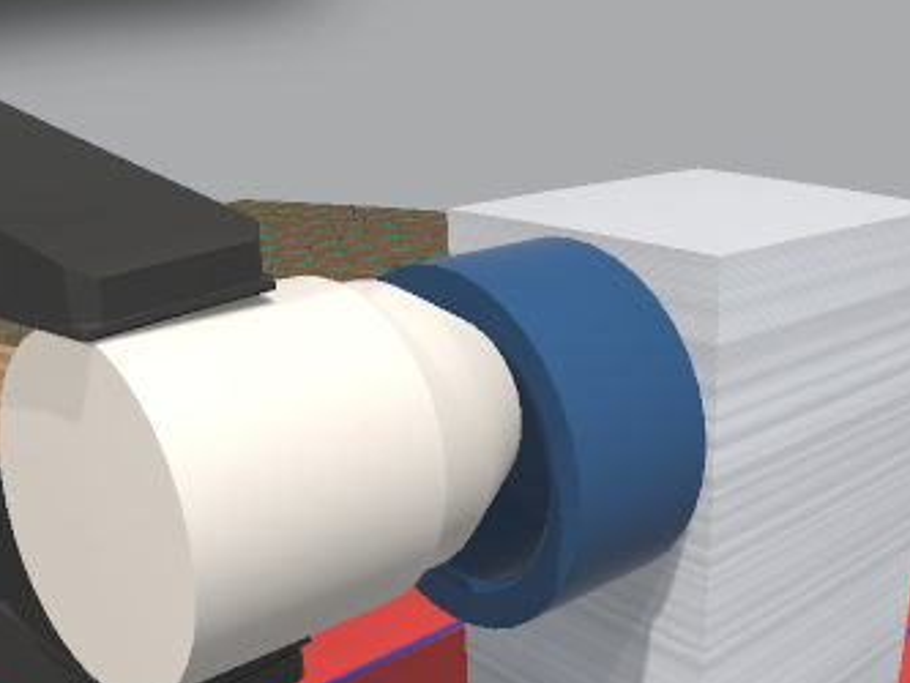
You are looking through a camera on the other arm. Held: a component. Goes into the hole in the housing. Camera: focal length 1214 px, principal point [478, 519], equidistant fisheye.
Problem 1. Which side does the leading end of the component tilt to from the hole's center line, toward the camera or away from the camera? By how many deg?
Away, 7.0°
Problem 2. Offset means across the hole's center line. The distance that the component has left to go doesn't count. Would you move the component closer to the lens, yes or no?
No
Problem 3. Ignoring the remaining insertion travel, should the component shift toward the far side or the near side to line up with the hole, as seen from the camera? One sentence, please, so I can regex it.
It should shift toward the far side.
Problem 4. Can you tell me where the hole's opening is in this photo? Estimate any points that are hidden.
[445, 451]
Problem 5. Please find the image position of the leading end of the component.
[450, 406]
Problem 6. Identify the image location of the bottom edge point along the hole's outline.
[488, 583]
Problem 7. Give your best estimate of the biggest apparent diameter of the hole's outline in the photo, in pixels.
280 px
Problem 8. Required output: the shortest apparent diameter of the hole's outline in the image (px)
164 px
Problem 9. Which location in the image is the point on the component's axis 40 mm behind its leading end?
[98, 514]
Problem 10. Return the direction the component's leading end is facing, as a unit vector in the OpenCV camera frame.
[0.68, -0.27, 0.68]
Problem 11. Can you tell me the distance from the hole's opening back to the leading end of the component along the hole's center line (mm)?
1 mm
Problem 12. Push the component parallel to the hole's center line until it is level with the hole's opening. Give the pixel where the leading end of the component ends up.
[460, 403]
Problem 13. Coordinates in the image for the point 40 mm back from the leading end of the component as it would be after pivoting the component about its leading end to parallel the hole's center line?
[79, 526]
